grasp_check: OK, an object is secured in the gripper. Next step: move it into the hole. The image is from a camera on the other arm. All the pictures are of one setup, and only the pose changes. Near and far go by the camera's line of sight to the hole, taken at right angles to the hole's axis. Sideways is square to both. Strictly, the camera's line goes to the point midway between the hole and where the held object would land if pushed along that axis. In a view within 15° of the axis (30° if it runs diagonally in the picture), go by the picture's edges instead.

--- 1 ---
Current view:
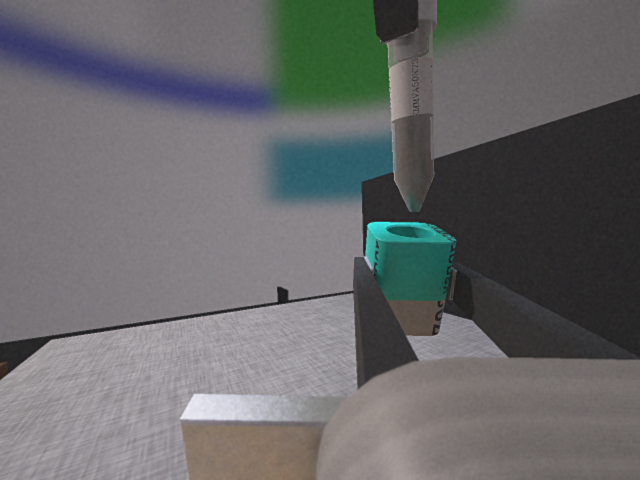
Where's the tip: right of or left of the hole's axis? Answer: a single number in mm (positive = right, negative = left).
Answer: 0.9

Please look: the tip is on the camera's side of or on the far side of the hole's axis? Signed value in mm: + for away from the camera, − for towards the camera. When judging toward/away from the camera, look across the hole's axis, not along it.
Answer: 4.7

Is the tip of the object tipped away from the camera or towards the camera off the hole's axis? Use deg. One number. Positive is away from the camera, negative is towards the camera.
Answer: -2
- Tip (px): (414, 211)
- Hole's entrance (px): (410, 230)
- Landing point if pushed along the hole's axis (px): (412, 228)

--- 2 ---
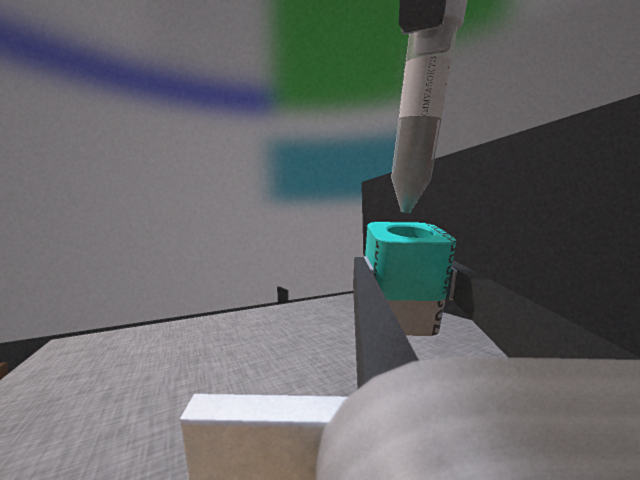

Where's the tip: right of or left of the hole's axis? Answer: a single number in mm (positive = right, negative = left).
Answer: -3.1

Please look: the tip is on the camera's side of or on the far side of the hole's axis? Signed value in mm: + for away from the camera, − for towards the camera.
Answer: 4.8

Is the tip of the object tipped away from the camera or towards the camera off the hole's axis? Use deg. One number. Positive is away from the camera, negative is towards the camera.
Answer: 0
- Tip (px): (405, 211)
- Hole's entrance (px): (410, 230)
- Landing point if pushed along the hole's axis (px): (403, 227)

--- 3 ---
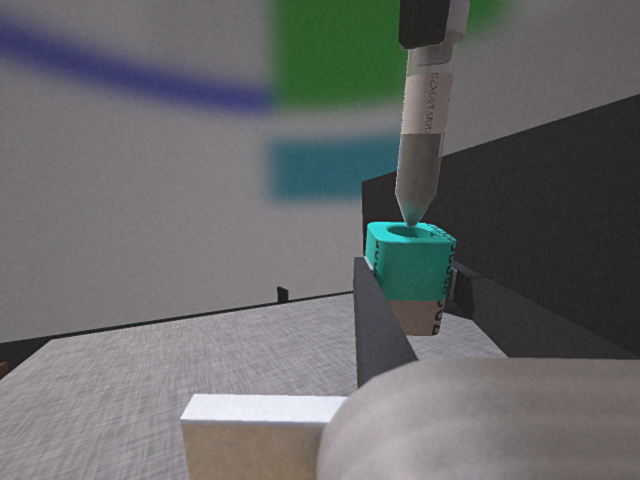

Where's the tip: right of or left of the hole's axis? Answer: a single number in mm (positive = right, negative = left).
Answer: 0.2

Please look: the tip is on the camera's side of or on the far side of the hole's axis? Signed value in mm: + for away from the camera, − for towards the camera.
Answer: 1.9

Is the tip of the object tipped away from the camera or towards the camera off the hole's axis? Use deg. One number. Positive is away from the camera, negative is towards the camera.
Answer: 2
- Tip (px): (411, 226)
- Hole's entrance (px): (410, 230)
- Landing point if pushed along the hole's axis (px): (410, 229)

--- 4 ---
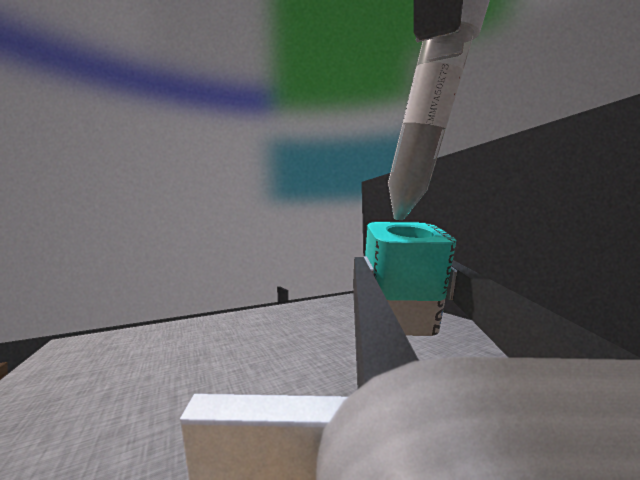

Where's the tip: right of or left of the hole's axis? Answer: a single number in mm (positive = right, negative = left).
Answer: -6.1

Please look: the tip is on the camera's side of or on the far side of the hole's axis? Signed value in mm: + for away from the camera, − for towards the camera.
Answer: 0.5
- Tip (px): (398, 219)
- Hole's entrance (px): (410, 230)
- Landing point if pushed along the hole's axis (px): (397, 229)

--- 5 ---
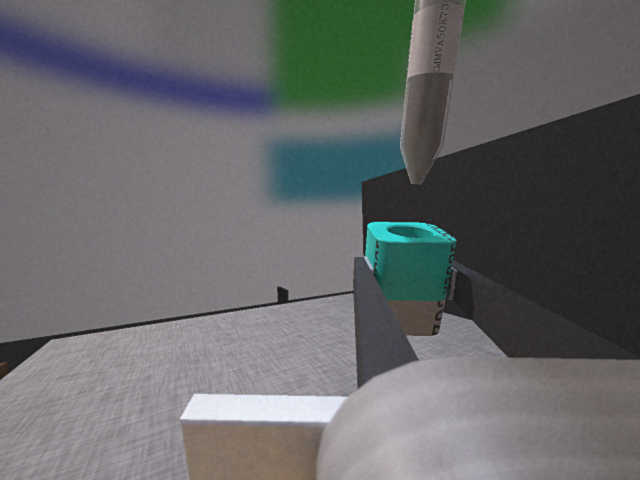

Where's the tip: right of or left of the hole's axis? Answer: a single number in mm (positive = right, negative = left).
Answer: 0.0

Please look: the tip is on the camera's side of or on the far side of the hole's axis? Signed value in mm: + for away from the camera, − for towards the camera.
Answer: 0.0

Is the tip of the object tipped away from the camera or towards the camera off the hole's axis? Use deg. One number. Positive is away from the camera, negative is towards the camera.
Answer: 0
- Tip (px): (416, 183)
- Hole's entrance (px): (410, 230)
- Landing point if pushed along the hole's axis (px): (410, 230)

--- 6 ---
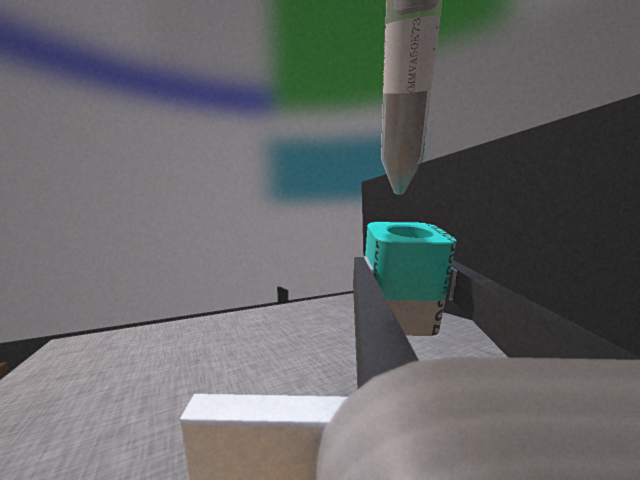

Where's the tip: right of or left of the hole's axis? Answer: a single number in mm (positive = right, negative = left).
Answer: -7.2

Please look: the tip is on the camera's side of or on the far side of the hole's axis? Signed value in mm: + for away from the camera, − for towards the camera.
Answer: 0.9

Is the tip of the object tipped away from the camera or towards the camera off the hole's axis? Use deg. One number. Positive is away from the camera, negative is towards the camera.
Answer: 15
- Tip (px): (399, 192)
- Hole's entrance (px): (410, 230)
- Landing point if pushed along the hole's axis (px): (395, 228)

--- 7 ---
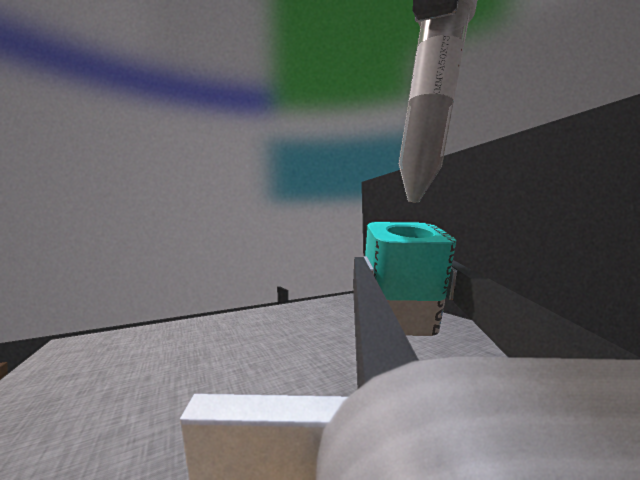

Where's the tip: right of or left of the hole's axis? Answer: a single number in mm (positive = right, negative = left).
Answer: -0.2

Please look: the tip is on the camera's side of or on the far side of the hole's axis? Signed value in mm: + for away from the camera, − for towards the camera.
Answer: -5.7

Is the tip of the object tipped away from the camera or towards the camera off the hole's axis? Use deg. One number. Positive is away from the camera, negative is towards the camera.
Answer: -12
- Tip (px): (413, 202)
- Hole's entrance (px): (410, 230)
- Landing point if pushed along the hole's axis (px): (409, 233)

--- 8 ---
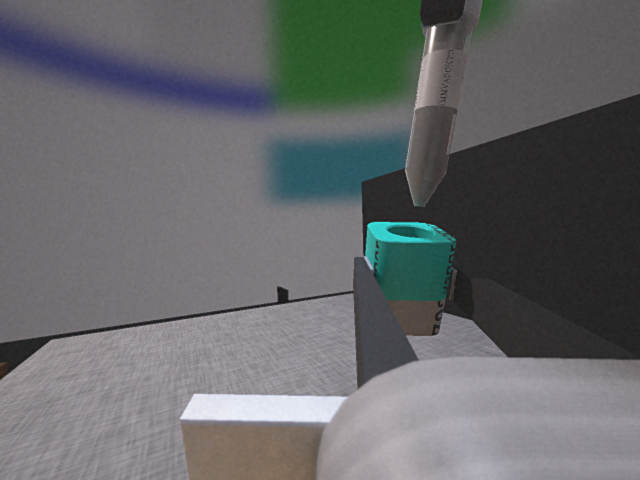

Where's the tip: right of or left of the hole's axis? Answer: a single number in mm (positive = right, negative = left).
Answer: 2.6

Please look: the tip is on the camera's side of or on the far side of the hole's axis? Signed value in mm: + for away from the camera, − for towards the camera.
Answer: 2.9

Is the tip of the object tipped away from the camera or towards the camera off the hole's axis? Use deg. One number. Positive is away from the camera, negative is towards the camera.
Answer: -9
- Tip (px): (419, 206)
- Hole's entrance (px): (410, 230)
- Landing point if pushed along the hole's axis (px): (416, 229)
